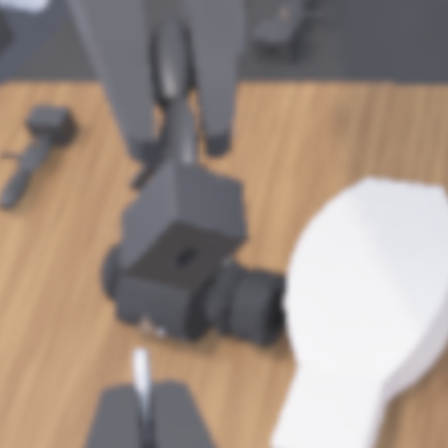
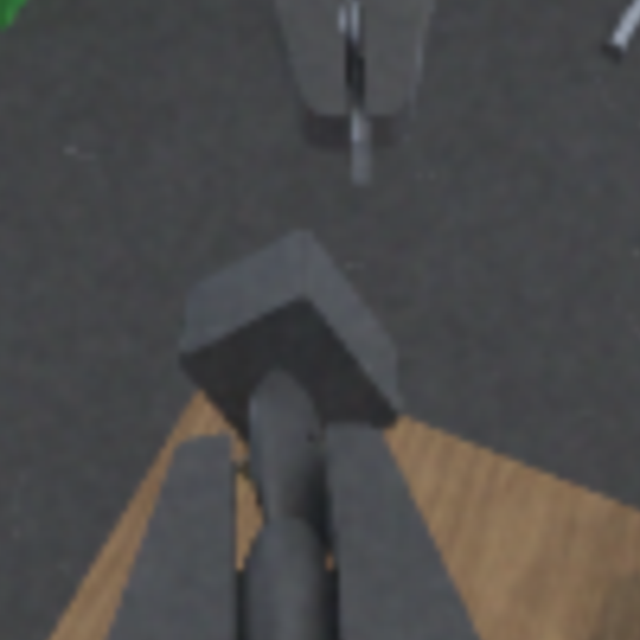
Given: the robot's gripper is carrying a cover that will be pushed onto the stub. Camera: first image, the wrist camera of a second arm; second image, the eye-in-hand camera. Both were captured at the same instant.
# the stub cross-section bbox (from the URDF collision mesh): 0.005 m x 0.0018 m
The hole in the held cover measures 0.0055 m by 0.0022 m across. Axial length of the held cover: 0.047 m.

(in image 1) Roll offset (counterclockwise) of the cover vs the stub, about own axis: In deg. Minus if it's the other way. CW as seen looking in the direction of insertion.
31

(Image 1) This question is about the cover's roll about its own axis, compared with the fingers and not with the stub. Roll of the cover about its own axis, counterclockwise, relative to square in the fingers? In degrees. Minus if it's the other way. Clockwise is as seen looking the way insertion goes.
30

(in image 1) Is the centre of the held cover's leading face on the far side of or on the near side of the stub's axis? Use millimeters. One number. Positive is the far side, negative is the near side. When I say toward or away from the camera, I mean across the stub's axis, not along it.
5.3

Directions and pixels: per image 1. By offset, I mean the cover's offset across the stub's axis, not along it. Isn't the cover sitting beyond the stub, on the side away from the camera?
Yes

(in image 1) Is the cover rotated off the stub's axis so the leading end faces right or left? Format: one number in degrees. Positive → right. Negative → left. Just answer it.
-1

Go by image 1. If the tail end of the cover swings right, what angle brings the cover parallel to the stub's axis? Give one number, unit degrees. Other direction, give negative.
-1

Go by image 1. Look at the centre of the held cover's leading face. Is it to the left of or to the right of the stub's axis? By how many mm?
right, 7.0 mm
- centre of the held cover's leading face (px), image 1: (184, 257)
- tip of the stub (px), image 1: (142, 358)
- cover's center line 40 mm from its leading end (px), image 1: (170, 56)
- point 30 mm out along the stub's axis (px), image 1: (129, 177)
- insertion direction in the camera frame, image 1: [0.12, 0.77, -0.63]
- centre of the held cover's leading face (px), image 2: (292, 319)
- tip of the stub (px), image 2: (360, 162)
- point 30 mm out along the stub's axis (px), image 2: (377, 347)
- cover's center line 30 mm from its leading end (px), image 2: (289, 552)
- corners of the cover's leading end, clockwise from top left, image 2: (182, 289), (305, 224), (399, 348), (280, 409)
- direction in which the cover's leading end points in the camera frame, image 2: [-0.07, -0.47, 0.88]
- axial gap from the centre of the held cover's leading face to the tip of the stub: 18.5 mm
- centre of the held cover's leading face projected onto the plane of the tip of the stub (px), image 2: (289, 208)
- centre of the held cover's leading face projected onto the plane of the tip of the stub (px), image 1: (196, 372)
